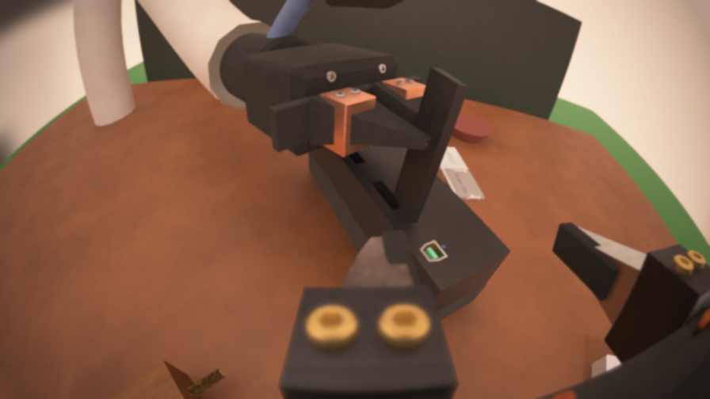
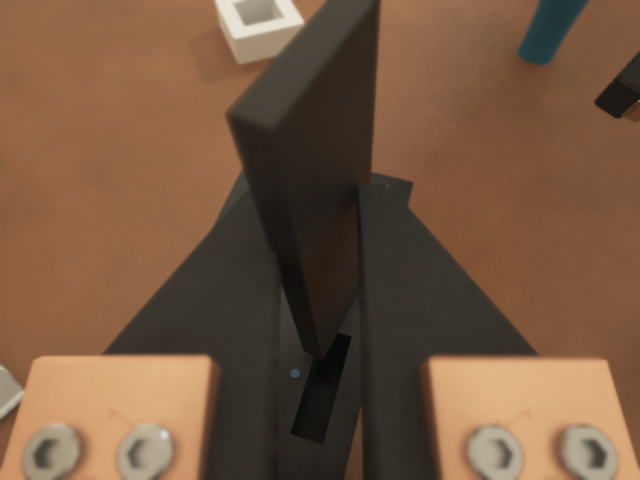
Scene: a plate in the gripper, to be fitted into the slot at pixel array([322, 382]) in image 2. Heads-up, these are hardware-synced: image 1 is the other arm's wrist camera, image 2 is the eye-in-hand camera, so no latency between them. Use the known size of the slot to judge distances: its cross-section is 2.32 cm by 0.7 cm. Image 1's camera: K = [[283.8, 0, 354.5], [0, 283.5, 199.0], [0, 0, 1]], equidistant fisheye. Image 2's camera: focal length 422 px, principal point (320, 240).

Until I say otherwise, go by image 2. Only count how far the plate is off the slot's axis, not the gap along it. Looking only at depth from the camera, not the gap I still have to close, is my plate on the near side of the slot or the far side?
It's on the far side.

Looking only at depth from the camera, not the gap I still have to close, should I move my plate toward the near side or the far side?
Toward the near side.

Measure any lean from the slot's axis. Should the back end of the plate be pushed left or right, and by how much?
Right, 5°

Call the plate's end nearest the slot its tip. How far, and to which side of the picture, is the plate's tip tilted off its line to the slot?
5° to the right

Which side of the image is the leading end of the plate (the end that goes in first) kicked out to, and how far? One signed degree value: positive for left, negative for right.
-5°

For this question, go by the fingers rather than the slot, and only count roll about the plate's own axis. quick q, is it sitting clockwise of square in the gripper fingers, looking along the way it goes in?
yes

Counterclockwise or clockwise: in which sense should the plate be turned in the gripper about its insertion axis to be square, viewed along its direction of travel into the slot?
Counterclockwise

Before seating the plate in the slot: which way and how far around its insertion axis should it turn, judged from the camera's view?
counterclockwise 12°

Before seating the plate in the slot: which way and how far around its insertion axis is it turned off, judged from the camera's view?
clockwise 12°

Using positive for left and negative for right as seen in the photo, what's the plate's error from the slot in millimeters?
-0.8 mm

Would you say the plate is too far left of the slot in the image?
No

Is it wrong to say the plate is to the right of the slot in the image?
No
